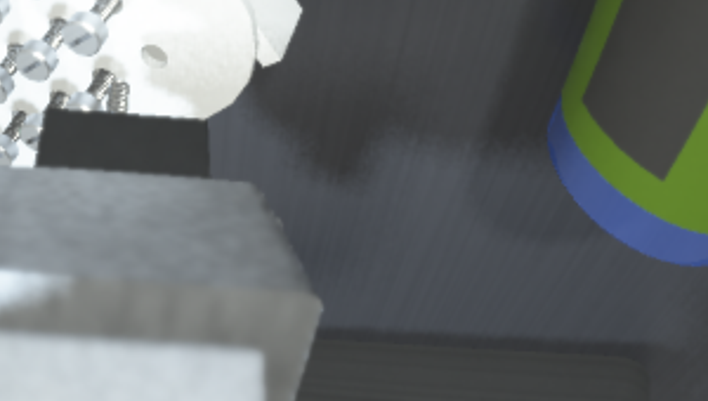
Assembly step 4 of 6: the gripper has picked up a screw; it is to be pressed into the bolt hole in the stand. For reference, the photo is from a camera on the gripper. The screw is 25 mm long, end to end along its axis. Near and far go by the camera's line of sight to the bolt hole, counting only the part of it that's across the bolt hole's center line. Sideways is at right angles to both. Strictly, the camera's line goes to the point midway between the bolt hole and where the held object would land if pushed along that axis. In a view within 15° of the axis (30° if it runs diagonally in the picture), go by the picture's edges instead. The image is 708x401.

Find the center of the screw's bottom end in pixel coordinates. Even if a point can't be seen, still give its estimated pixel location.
(118, 86)

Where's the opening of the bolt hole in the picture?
(153, 56)

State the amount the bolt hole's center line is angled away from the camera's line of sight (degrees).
42

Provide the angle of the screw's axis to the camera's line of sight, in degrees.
44

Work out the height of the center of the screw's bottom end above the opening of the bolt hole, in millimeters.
8.5

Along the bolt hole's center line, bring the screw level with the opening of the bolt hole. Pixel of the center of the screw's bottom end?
(141, 50)

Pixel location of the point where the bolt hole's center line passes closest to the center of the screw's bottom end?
(131, 92)

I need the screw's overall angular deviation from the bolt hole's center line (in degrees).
19
